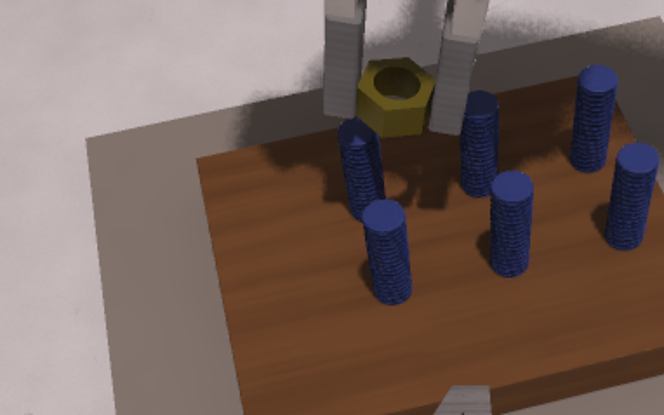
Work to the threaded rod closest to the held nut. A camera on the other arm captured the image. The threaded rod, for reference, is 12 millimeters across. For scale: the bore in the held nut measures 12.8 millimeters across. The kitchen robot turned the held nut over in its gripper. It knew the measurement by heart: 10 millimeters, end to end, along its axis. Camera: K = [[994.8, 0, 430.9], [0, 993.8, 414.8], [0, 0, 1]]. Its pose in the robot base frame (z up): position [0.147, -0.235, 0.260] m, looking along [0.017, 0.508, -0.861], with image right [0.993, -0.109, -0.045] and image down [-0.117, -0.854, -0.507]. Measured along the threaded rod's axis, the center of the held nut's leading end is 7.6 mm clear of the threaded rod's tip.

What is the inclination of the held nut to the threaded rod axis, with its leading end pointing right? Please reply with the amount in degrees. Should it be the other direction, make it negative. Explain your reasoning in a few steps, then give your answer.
Leading end at (393, 111)
10 mm back along its center line: (396, 83)
If it were straight, that would be at (390, 83)
The difference has a component of 5.9 px right
At about 3.69 px/mm, that's 5.9 / 3.69 = 1.6 mm
Its back end leans asin(1.6 / 10) = 9° that way, so its leading end points left
Final answer: -9
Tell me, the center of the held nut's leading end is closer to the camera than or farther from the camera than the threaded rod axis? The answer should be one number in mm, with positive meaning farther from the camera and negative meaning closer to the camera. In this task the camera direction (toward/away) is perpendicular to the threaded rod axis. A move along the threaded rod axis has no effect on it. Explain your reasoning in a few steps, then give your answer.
Leading end at (393, 111), threaded rod at (357, 129)
Gap along the axis ≈ 7.6 mm
Pushed straight on, it lands at (395, 132)
Its miss has a component of 6.7 px closer to the camera
Scale that way ≈ 2.49 px/mm
Offset = 6.7 / 2.49 = 2.7 mm
Final answer: -2.7
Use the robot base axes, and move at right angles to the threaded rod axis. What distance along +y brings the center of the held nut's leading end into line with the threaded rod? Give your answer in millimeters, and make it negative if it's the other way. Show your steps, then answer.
Move right ≈ -10.9 mm, along [1.00, 0.01, 0.00]
Move farther from the camera ≈ 2.7 mm, along [-0.01, 1.00, 0.00]
y: -10.9 × 0.01 + 2.7 × 1.0 = 2.6 mm
Final answer: 2.6
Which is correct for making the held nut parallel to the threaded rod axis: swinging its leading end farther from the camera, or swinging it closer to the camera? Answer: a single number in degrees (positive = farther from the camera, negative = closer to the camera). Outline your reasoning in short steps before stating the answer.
If it were straight, the held nut would be seen about 48° from end-on
It's seen about 47° from end-on
Its back end leans 48 - 47 = 1° closer to the camera, so its leading end points farther from the camera
Final answer: -1
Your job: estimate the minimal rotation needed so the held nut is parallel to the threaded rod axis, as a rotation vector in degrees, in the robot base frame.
[-1, -9, 0]
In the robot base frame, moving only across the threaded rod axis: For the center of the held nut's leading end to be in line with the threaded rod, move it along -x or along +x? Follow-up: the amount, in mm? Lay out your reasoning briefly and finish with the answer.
Move right ≈ -10.9 mm, along [1.00, 0.01, 0.00]
Move farther from the camera ≈ 2.7 mm, along [-0.01, 1.00, 0.00]
x: -10.9 × 1.0 + 2.7 × -0.01 = -10.9 mm
Final answer: -x, 10.9 mm
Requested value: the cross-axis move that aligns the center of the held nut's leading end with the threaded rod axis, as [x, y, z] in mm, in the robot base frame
[-10.9, 2.6, 0.0]
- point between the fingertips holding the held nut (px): (394, 106)
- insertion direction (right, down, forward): [0.05, 0.51, 0.86]
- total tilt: 9°
